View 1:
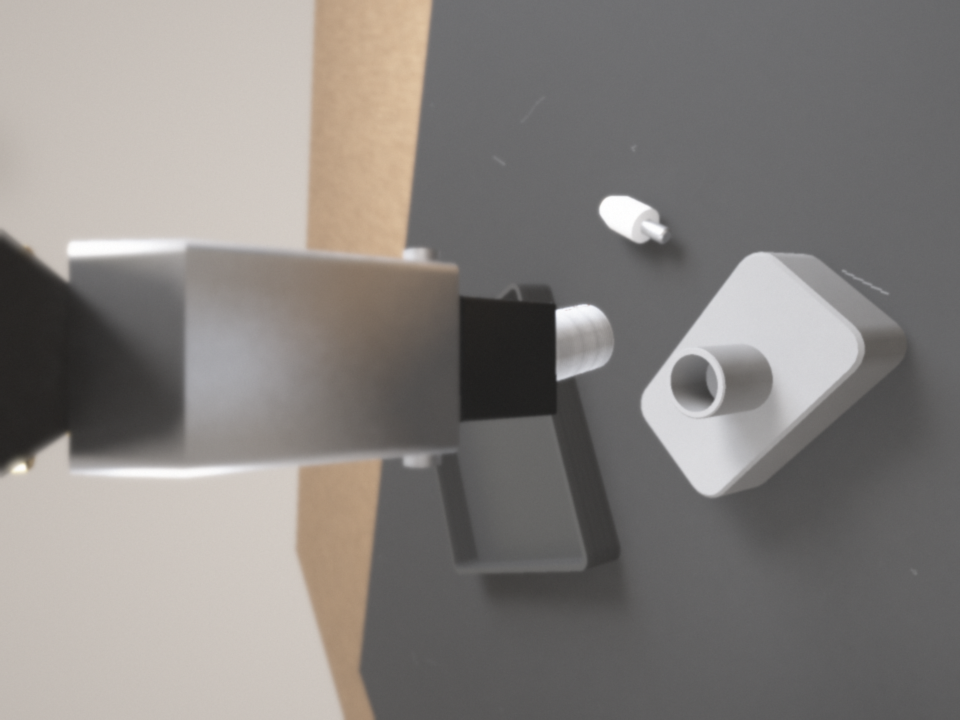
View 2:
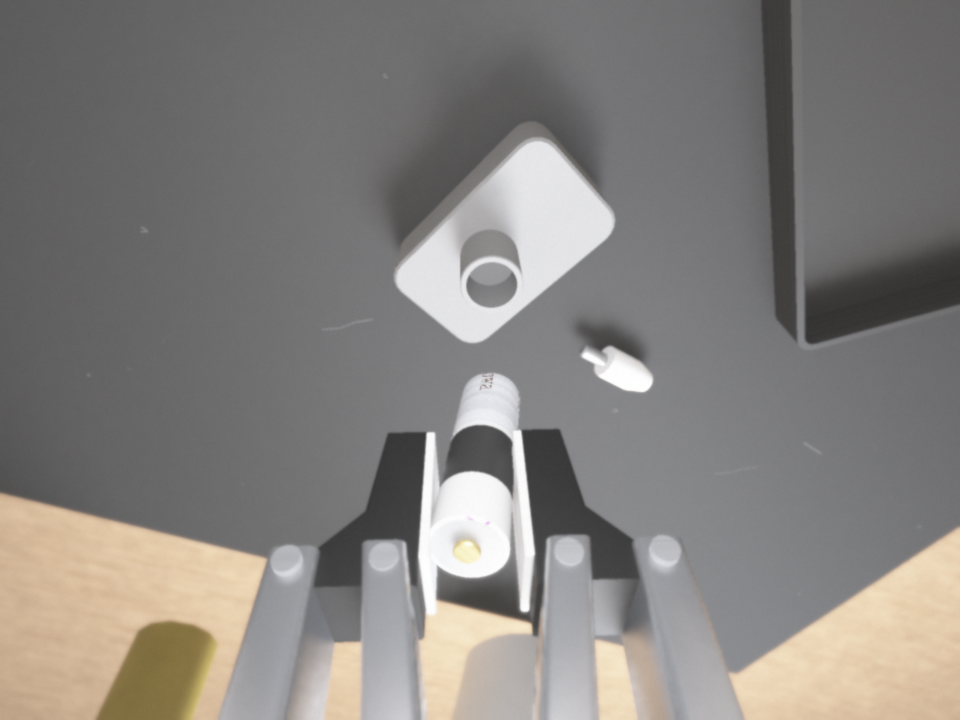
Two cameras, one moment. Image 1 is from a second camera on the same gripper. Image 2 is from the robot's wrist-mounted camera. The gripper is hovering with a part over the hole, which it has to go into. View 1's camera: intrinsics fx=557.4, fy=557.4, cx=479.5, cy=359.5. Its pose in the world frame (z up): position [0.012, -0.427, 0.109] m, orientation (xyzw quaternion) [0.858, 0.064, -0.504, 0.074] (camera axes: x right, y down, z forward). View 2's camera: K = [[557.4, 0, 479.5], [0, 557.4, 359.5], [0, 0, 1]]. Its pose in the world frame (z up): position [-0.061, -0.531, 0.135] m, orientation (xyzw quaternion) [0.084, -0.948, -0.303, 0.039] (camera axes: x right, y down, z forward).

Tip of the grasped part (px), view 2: (491, 397)
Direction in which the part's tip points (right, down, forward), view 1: [0.79, -0.20, 0.57]
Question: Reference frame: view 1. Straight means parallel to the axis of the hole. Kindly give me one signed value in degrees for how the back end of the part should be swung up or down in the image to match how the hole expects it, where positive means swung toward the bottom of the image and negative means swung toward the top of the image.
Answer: -9°
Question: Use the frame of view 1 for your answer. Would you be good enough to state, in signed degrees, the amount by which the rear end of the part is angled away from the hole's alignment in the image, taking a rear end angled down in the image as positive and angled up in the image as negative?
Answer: +9°
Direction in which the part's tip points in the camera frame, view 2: [0.10, -0.46, 0.88]
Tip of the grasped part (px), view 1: (589, 336)
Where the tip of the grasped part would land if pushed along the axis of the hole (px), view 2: (486, 325)
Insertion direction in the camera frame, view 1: [0.87, -0.06, 0.48]
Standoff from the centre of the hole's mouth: 34.1 mm
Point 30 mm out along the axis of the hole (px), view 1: (602, 394)
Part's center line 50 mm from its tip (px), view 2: (467, 548)
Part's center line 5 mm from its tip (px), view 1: (573, 340)
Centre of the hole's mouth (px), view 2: (491, 285)
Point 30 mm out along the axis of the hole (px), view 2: (496, 344)
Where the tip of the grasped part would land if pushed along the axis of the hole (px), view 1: (695, 330)
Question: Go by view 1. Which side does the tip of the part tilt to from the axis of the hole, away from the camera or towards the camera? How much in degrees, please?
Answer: Away, 6°
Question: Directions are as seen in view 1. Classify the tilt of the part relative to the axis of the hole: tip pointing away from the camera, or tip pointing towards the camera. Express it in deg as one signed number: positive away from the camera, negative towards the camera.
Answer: 6
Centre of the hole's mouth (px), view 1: (693, 383)
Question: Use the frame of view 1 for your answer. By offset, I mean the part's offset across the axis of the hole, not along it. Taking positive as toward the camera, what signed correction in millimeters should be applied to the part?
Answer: -2.3 mm
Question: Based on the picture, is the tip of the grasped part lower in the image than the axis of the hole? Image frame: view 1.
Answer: No
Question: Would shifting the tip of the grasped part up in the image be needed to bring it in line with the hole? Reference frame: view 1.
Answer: No
